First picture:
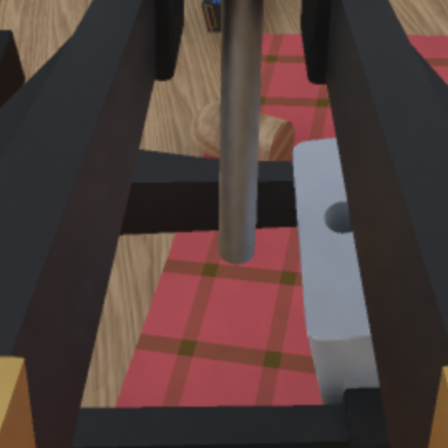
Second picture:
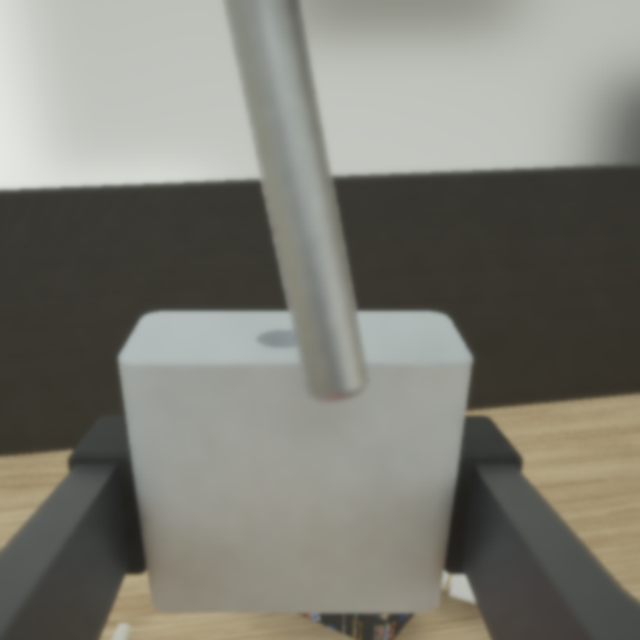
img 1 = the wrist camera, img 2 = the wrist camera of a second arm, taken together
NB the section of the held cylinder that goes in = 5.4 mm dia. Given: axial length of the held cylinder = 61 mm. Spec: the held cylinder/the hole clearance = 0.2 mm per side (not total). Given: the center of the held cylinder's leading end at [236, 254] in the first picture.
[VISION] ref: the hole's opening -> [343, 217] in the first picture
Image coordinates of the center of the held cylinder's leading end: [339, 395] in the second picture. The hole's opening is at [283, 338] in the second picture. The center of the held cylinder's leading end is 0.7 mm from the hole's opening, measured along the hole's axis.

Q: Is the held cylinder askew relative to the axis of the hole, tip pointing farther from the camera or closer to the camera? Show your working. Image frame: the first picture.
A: If it were straight, the held cylinder would be seen about 36° from end-on
It's seen about 47° from end-on
Its back end leans 47 - 36 = 11° farther from the camera, so its tip points closer to the camera
=> Closer
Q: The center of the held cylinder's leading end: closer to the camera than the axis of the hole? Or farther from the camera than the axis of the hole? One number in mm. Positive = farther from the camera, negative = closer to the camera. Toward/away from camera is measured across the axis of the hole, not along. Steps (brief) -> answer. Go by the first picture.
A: The first picture: tip at [236, 254], hole at [343, 217]
The second picture: tip at [339, 395], hole at [283, 338]
Let g be the gap along the axis, d the offset away from the first picture's camera, and s the offset to the right in the first picture
s ≈ -16.8 mm
In the first picture it looks -3.5 mm out along the axis: 0.6 g + 0.79 d + 0.1 s = -3.5
In the second picture it looks -4.7 mm out along the axis: 0.94 g - 0.03 d + 0.33 s = -4.7
Solving: g = 0.8 mm, d = -2.9 mm
=> -2.9
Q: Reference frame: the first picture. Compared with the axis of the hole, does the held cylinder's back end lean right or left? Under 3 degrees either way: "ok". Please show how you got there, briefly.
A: Tip at [236, 254]
30 mm back along its center line: [240, 76]
If it were straight, that would be at [194, 109]
The difference has a component of 49.7 px right
At about 7.82 px/mm, that's 49.7 / 7.82 = 6.4 mm
Its back end leans asin(6.4 / 30) = 12° that way, so its tip points left
=> Right
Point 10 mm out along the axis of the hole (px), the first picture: [337, 173]
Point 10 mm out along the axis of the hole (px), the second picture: [282, 239]
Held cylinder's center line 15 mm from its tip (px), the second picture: [302, 209]
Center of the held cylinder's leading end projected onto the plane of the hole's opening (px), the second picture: [339, 402]
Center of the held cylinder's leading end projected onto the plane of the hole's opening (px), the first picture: [237, 257]
